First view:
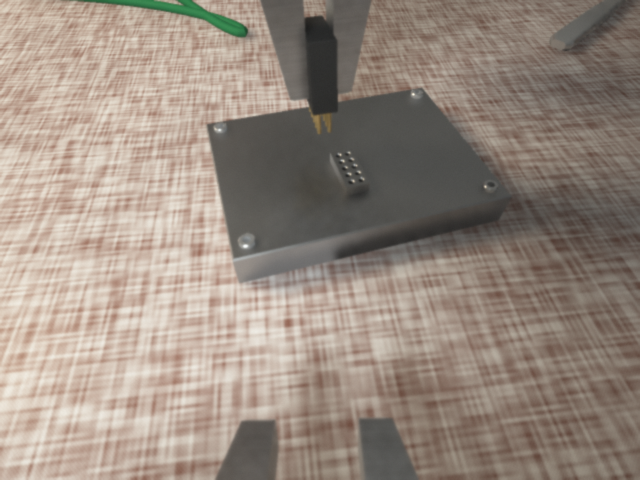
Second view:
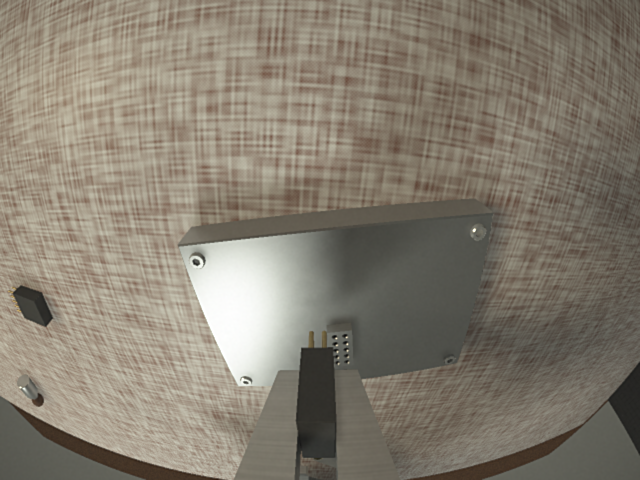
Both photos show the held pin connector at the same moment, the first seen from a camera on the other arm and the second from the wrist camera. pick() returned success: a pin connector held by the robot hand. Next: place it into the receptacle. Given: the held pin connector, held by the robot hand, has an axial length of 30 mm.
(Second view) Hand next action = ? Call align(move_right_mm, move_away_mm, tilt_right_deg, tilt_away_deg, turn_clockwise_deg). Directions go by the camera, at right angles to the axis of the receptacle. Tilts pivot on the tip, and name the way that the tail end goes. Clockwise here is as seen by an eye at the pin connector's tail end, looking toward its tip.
align(7.0, 13.5, 1, 4, -4)

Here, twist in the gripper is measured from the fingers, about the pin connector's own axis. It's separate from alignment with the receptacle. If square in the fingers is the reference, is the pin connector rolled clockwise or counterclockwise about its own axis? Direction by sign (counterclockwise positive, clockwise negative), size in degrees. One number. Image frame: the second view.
0
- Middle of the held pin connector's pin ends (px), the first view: x=320, y=120
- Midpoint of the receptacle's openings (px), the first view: x=349, y=167
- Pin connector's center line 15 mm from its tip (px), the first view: x=318, y=78
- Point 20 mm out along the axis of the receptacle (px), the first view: x=353, y=118
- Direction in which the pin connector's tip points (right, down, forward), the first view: [0.04, 0.66, 0.75]
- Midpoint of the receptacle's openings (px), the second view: x=341, y=350
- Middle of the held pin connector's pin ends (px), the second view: x=318, y=350
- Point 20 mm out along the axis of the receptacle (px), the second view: x=346, y=398
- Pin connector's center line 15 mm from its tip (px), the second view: x=318, y=391
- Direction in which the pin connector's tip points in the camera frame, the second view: [0.00, -0.42, 0.91]
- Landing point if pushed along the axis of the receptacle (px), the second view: x=317, y=324
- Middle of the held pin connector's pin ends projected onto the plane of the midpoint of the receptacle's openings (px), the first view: x=319, y=146

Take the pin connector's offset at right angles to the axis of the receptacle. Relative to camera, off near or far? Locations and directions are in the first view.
Far
